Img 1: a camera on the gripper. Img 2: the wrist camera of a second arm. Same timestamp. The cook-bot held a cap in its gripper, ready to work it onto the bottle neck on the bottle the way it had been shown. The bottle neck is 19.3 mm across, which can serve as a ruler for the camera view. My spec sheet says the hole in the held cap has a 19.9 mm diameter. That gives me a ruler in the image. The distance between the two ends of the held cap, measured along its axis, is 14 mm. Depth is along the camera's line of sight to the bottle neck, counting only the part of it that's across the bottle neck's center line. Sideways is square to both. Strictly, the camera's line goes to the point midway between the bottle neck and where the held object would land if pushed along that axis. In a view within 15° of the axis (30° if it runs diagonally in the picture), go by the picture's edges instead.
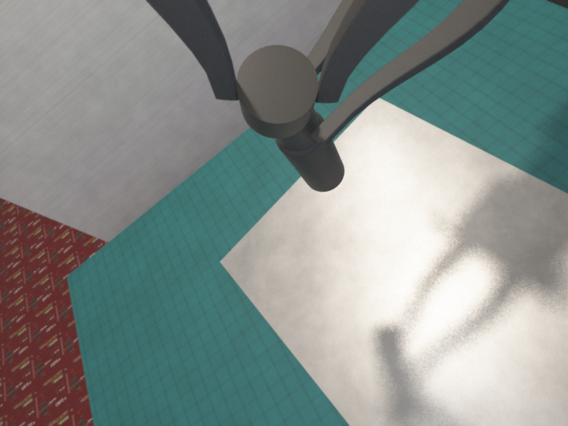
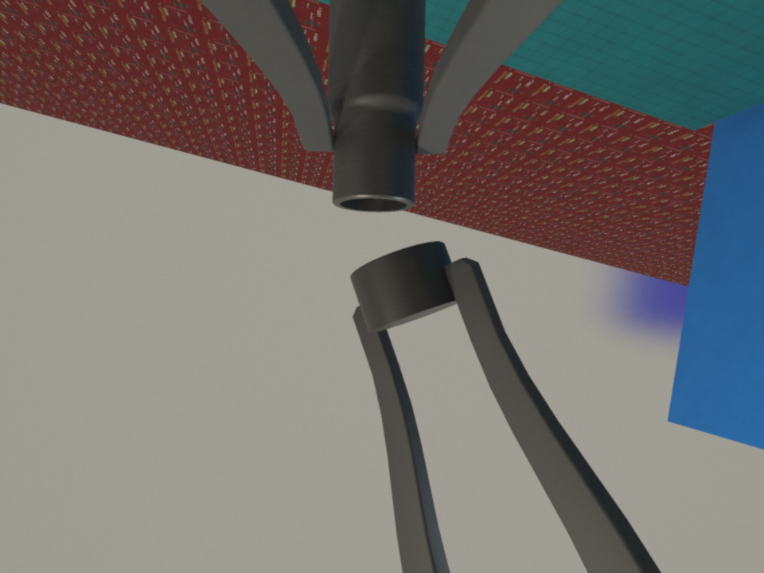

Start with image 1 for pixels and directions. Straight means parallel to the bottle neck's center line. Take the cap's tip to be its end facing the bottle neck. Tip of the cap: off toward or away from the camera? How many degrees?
Away, 17°

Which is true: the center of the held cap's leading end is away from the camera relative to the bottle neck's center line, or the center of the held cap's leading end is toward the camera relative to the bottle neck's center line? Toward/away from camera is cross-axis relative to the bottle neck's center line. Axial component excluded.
toward

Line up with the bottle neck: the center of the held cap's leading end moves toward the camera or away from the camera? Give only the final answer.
away

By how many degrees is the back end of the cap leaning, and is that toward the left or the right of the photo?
13°, toward the right.

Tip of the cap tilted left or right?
Left
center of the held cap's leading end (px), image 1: (277, 103)
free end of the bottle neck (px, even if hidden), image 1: (283, 105)
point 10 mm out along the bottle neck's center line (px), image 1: (275, 90)
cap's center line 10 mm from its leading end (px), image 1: (277, 90)
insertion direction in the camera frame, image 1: [0.31, 0.24, 0.92]
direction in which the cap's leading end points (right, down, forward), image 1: [-0.03, 0.10, 0.99]
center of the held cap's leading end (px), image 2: (397, 260)
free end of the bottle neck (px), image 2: (373, 205)
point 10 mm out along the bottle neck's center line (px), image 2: (372, 247)
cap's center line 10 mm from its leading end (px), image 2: (411, 299)
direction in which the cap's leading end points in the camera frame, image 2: [-0.33, -0.93, 0.14]
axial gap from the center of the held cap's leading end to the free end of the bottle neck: 12.6 mm
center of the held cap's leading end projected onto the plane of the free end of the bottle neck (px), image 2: (398, 208)
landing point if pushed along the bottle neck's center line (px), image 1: (288, 121)
